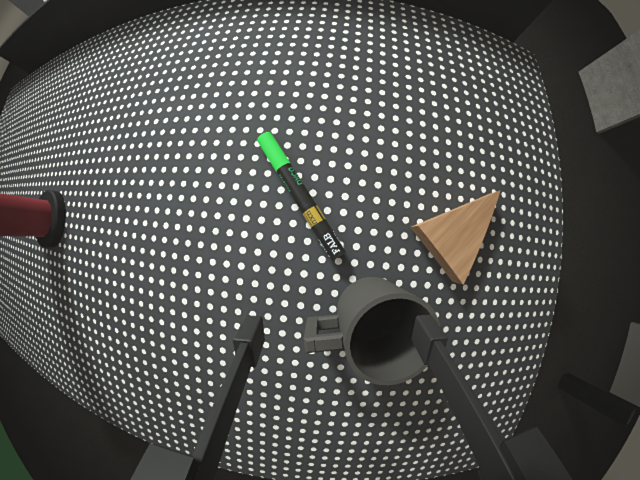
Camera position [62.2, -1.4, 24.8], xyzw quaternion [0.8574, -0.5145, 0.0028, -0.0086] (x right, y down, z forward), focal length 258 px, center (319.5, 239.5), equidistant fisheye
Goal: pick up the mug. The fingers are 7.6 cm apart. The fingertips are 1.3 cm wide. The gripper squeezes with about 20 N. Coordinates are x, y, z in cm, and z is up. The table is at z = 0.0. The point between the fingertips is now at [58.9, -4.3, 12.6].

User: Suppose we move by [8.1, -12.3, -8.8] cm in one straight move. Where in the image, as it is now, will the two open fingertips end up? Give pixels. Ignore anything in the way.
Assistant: [452, 275] and [512, 272]

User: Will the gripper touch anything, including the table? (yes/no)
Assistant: yes
